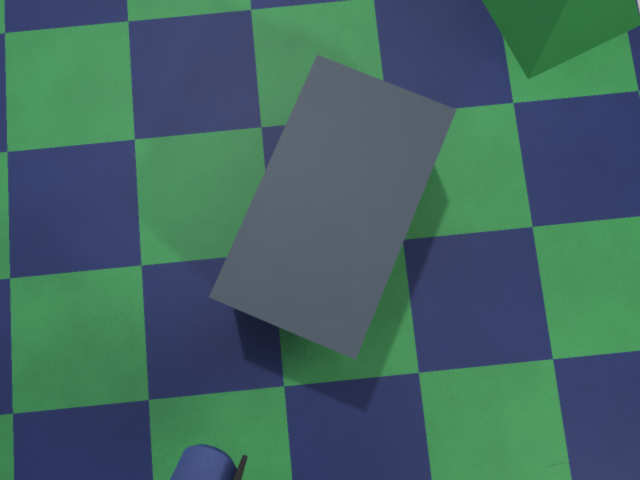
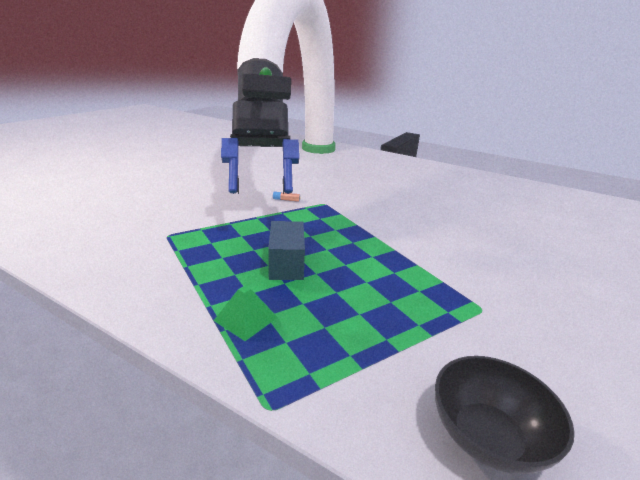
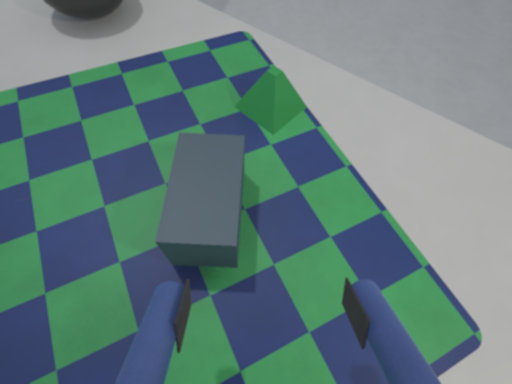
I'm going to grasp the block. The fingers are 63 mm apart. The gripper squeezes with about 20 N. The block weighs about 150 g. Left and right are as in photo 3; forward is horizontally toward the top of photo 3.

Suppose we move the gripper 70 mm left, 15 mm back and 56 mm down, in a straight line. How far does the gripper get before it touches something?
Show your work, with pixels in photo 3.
Path of the gripper's tip: [267, 291] to [132, 339]
Height above the table: 77 mm to 21 mm
Nothing is in the way.
Answer: All the way

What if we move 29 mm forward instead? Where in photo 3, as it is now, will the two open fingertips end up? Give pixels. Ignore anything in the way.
[197, 227] and [334, 226]

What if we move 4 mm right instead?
[201, 292] and [353, 290]
